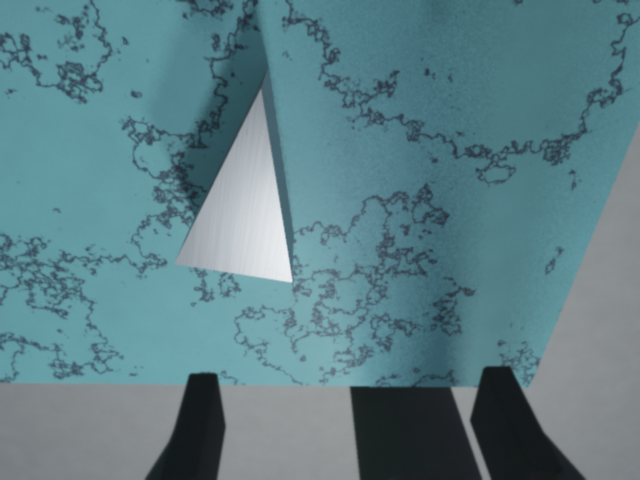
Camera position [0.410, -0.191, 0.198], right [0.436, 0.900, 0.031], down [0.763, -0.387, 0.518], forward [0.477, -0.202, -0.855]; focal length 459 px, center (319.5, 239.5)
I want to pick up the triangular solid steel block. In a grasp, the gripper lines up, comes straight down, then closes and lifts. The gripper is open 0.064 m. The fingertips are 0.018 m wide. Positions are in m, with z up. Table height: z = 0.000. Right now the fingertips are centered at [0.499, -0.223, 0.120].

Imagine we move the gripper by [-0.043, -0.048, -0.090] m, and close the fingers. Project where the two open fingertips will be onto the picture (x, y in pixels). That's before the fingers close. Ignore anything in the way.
[94, 188] and [256, 186]

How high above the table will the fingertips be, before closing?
0.030 m

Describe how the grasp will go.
A finger hits the triangular solid steel block on the way in.
